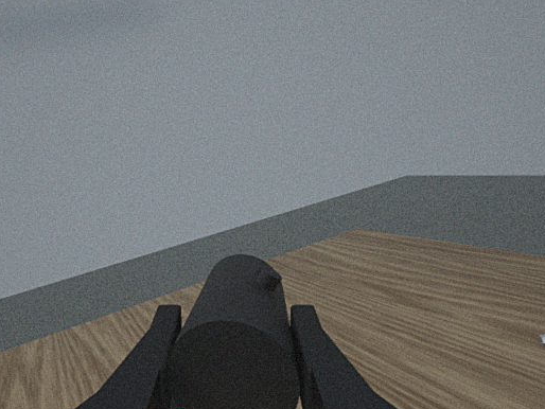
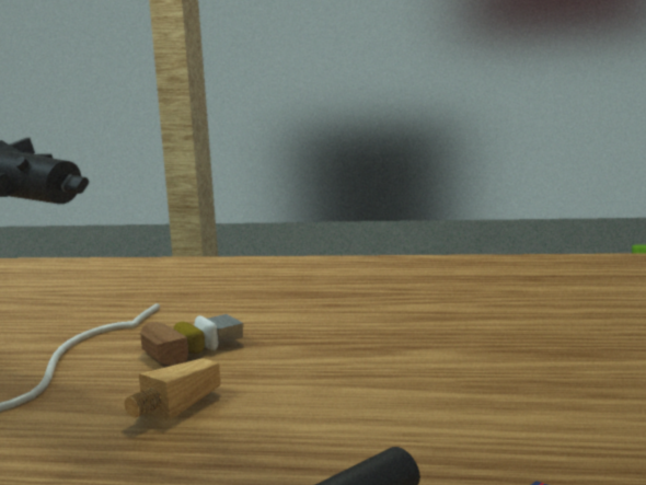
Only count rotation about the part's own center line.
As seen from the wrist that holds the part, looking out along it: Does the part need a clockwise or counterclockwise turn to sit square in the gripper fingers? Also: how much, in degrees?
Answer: 31° counterclockwise
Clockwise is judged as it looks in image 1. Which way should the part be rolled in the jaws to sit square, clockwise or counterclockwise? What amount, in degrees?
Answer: 31° counterclockwise
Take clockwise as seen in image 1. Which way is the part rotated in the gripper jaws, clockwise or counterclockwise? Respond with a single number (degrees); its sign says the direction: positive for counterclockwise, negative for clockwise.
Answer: -31
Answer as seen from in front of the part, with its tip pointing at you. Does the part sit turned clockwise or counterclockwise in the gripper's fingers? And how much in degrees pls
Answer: 31° counterclockwise
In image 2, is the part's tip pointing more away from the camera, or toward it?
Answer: toward
